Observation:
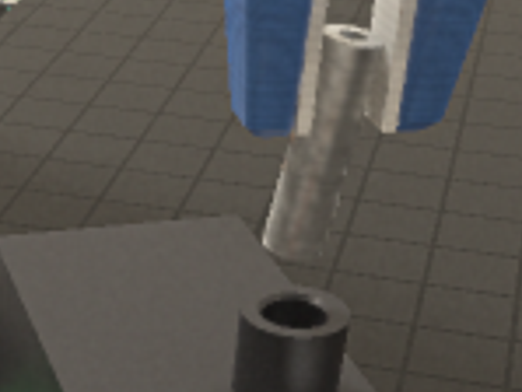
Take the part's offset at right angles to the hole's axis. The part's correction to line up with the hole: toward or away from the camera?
Toward
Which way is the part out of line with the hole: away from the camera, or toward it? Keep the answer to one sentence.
It is out of line away from the camera.
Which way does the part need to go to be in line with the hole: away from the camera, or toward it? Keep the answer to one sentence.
It needs to go toward the camera.
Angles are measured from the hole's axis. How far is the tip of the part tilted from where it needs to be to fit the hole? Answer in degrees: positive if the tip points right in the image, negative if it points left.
-8°
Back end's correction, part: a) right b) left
b
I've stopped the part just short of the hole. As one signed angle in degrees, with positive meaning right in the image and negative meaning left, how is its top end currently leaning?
8°
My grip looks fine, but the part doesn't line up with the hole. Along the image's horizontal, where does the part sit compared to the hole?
To the left of it.
